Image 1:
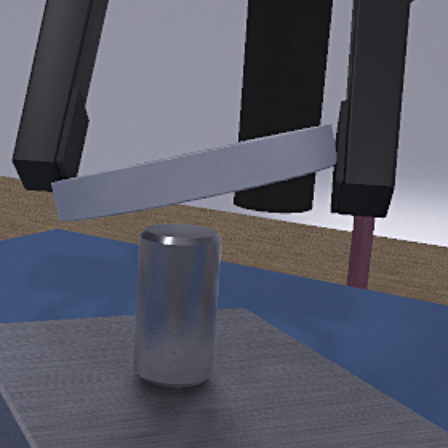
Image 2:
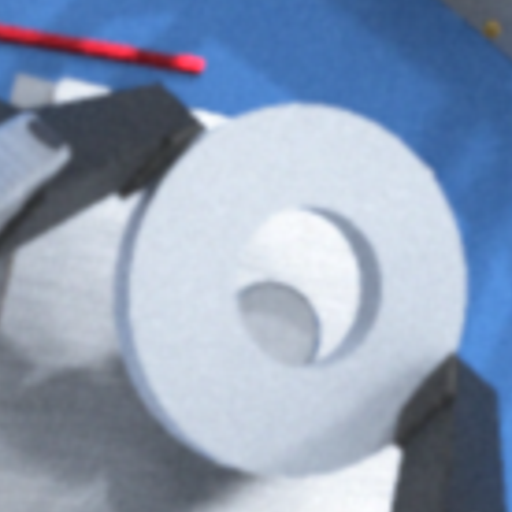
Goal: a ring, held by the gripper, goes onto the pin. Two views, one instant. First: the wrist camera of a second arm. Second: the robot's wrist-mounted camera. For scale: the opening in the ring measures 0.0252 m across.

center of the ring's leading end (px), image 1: (196, 191)
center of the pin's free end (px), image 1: (181, 230)
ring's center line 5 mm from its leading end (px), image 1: (191, 167)
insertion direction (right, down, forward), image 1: [-0.04, 0.97, 0.23]
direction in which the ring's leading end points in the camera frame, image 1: [0.21, 0.97, 0.11]
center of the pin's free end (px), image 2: (273, 330)
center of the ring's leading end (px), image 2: (289, 288)
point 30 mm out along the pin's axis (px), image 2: (331, 285)
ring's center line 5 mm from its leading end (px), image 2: (303, 287)
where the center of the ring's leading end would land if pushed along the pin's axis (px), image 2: (273, 301)
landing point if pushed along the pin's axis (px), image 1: (193, 235)

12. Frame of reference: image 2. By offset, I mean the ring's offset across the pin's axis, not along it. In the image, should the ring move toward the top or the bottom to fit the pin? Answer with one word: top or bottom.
bottom

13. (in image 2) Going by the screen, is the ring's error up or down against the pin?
The error is up on the screen.

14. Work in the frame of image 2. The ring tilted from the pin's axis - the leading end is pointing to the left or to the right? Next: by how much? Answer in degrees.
10 degrees left

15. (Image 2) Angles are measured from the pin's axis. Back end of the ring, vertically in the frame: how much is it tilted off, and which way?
12°, down

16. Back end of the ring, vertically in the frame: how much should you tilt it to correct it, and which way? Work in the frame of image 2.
12°, up
